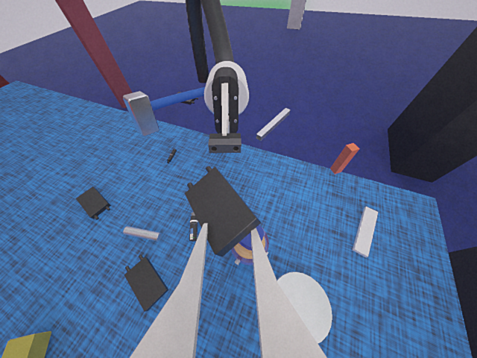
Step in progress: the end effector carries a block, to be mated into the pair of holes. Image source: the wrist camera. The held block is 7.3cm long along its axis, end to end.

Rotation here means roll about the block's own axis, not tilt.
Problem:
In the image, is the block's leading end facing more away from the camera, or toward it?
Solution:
Away
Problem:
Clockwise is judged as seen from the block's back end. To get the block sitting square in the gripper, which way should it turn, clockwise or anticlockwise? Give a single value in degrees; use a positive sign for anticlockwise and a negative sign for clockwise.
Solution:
-29.4
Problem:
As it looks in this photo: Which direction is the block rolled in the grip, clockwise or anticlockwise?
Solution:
Anticlockwise
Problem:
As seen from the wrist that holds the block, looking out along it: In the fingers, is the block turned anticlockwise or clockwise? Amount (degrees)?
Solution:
Anticlockwise, 29.4 deg
